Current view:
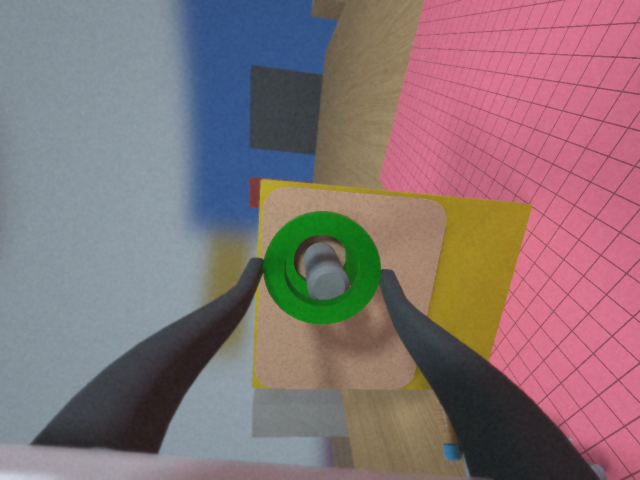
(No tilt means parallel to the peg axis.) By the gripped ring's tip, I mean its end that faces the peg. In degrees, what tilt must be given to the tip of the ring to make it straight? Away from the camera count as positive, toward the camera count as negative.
-2°

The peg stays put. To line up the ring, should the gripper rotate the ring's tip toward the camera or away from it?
Rotate the tip 2° toward the camera.

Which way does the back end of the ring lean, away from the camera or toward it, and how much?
Toward the camera, 2 degrees.

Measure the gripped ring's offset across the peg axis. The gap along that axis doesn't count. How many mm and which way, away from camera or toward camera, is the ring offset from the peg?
9 mm toward the camera.

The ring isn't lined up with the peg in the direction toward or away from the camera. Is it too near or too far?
Too near

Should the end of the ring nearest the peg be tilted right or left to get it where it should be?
left

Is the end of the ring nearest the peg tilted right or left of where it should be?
right

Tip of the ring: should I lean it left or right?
Left.
